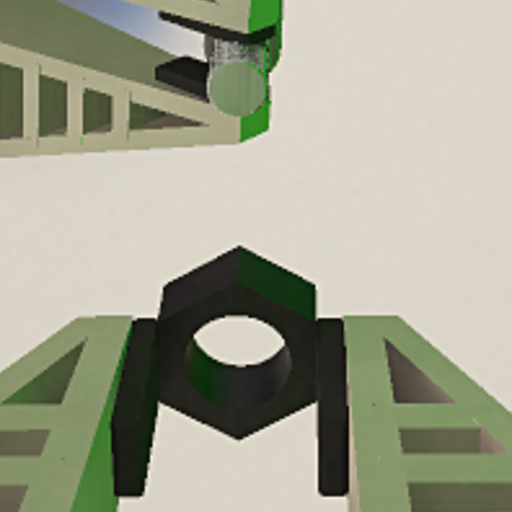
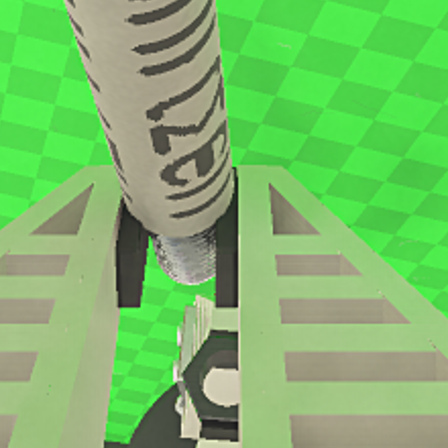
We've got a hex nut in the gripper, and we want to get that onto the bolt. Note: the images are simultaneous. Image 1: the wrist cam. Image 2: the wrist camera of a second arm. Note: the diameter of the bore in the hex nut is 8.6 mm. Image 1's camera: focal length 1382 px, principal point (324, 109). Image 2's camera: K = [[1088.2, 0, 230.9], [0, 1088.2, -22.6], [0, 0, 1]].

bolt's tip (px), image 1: (237, 89)
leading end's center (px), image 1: (240, 321)
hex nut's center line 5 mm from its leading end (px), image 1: (238, 351)
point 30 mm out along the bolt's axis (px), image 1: (225, 184)
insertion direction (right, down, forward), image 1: [-0.02, -0.35, 0.94]
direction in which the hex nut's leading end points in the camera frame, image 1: [-0.02, -0.35, 0.94]
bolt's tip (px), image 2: (191, 251)
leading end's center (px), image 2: (227, 377)
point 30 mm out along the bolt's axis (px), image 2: (208, 334)
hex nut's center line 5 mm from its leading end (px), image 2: (228, 386)
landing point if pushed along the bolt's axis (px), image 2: (201, 227)
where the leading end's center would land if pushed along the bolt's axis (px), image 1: (259, 83)

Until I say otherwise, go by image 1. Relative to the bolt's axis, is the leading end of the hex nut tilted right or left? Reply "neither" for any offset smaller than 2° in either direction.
neither

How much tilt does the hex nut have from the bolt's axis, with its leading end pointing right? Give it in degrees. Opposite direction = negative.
0

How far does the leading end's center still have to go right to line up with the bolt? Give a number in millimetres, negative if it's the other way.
-2.8

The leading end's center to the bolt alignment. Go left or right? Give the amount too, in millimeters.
left, 2.8 mm

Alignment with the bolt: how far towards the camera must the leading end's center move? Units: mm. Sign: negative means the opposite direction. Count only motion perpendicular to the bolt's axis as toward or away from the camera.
-1.1

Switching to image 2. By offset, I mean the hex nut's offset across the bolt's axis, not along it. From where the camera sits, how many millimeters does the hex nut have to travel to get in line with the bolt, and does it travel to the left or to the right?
1.5 mm, to the left

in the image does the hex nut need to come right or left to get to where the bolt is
left
